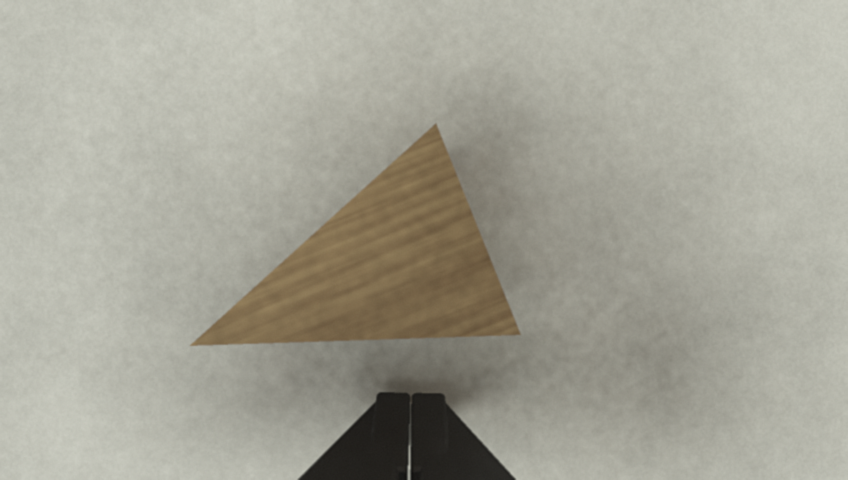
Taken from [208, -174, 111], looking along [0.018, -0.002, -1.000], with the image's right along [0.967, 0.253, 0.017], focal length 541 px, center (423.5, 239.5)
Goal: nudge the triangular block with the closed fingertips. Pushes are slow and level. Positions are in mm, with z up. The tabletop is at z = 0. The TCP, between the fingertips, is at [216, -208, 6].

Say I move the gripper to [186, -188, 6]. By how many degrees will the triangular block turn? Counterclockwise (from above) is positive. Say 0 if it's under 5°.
-29

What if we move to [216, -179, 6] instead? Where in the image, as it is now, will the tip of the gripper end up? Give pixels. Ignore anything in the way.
[448, 273]
